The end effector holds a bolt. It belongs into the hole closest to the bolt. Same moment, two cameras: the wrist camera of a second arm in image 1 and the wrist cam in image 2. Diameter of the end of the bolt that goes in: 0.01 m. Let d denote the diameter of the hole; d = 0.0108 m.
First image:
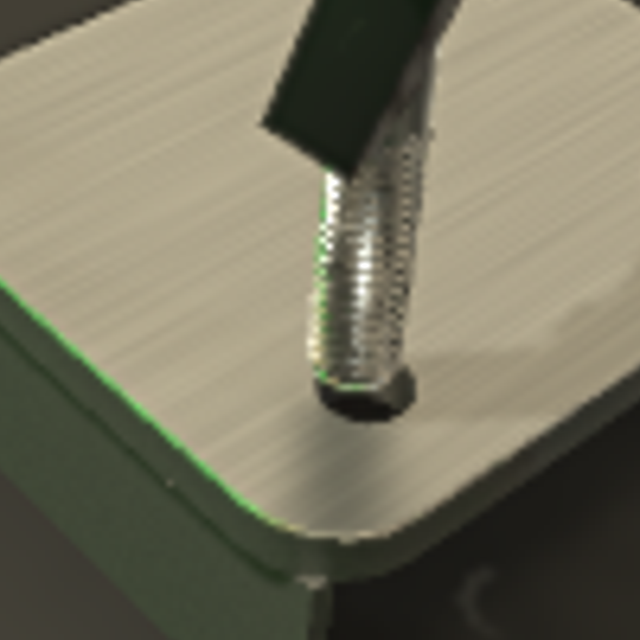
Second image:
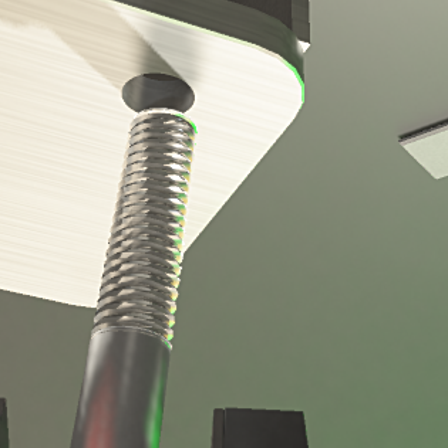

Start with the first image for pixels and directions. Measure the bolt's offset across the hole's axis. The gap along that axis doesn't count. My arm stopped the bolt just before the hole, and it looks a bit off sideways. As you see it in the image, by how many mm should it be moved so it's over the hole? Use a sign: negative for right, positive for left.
-1.6 mm

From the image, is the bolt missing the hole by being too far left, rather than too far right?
Yes

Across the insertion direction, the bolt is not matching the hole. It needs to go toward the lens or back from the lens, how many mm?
Back from the lens, 0.8 mm.

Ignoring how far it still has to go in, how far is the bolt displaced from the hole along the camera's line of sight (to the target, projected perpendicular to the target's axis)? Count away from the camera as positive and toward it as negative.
-0.8 mm

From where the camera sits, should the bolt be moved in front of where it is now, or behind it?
behind

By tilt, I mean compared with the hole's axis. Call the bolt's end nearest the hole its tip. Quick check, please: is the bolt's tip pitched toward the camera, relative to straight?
Yes
